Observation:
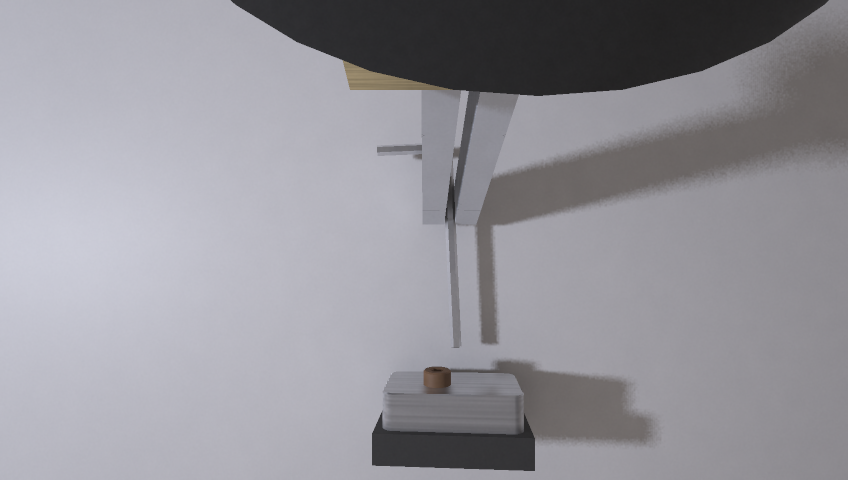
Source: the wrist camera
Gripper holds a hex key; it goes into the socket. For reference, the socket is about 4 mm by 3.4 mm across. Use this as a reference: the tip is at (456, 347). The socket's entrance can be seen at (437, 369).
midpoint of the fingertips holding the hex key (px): (448, 208)
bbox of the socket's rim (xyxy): [430, 368, 443, 371]
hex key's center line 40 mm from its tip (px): (450, 221)
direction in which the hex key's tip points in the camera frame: [0.04, 1.00, -0.02]
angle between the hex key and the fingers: 73°
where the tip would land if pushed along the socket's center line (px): (456, 360)
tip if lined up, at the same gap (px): (437, 354)

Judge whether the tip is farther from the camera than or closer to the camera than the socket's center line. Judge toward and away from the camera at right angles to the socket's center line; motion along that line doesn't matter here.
farther

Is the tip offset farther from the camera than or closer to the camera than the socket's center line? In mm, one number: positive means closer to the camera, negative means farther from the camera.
-10.6

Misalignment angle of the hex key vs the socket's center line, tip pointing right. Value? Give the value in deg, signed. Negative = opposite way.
+3

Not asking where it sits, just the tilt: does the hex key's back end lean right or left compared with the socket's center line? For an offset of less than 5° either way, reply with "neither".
neither

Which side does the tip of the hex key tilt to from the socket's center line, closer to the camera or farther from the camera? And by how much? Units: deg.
0°

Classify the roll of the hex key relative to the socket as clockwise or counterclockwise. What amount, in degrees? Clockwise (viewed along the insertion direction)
Hard to tell from this view: probably between 10° clockwise and 33° counterclockwise. A closer look or another angle would help.
